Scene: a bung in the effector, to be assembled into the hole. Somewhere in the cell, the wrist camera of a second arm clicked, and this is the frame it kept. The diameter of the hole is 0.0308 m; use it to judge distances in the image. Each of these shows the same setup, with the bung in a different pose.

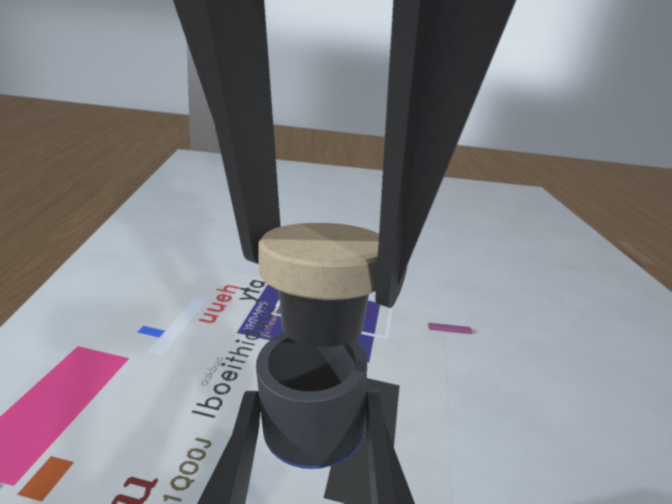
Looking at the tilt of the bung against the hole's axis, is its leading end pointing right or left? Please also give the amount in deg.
left, 3 deg
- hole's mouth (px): x=311, y=359
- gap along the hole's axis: 13.9 mm

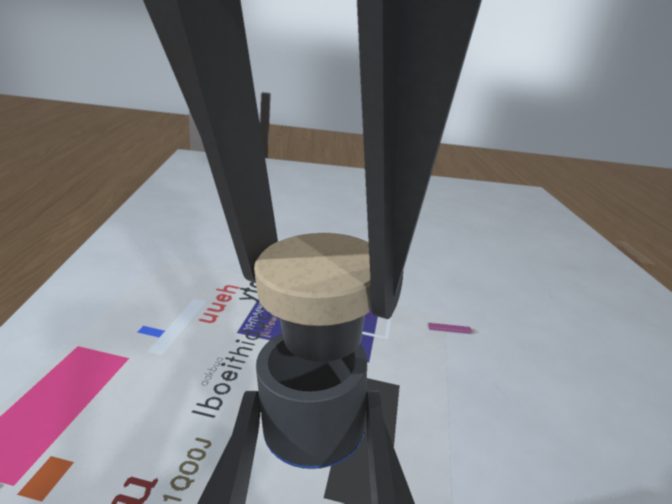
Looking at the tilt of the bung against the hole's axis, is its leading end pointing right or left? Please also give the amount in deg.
right, 1 deg
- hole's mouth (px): x=311, y=359
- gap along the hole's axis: 7.1 mm

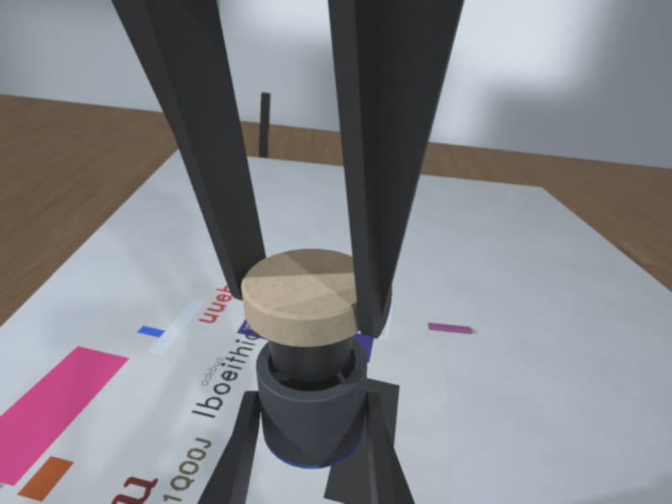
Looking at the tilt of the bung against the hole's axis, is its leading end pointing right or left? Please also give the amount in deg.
0 deg
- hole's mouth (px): x=311, y=359
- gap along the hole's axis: 2.9 mm

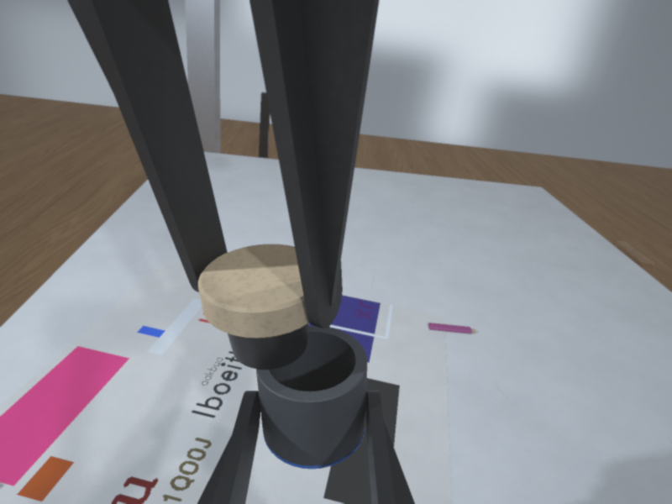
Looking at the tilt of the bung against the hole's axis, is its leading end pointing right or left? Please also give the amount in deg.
right, 1 deg
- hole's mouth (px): x=311, y=359
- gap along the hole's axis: 0.5 mm
